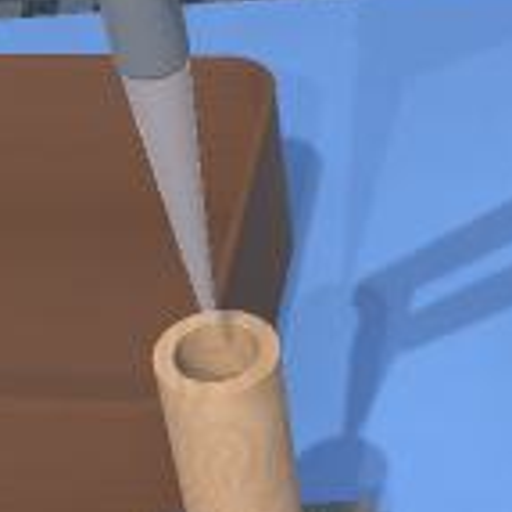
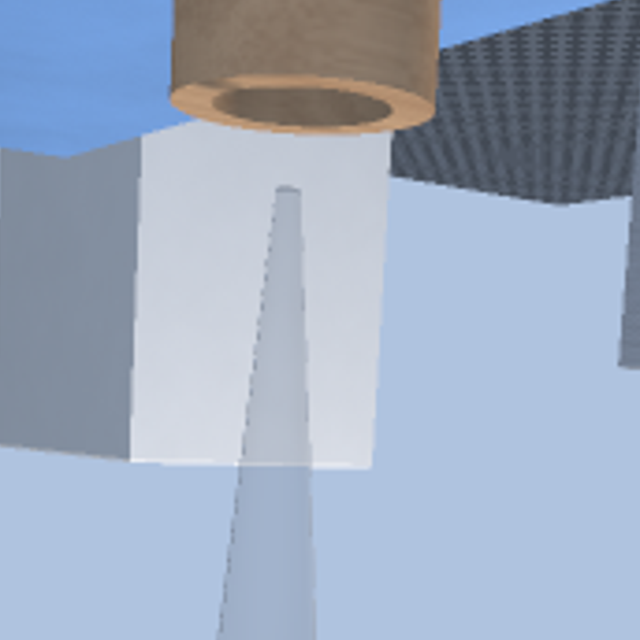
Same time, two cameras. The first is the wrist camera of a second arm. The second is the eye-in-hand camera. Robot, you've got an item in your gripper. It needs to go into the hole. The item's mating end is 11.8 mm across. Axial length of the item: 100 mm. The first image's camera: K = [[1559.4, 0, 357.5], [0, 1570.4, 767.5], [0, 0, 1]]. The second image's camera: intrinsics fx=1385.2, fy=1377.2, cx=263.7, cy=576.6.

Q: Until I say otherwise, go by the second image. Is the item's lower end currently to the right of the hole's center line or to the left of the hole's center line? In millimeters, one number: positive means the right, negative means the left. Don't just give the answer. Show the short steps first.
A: Tip at (288, 188), hole at (301, 107)
Gap along the axis ≈ 7.8 mm
Pushed straight in, it lands at (292, 106)
Its miss has a component of 9.3 px to the left
Scale that way ≈ 10.39 px/mm
Offset = 9.3 / 10.39 = 0.9 mm
Final answer: -0.9
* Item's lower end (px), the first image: (209, 317)
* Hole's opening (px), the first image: (216, 352)
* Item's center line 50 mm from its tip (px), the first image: (158, 84)
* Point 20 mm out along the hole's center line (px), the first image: (201, 268)
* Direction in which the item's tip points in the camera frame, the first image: [0.09, 0.54, 0.83]
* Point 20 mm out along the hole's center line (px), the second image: (291, 317)
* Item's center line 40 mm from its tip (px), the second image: (269, 593)
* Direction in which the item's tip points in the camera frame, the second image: [0.05, -0.99, -0.16]
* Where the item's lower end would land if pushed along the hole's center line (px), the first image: (215, 349)
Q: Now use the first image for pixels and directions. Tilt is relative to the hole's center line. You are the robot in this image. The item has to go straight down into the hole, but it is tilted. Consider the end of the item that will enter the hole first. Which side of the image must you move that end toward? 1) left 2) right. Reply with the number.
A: 1
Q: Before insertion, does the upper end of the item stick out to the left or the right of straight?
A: left
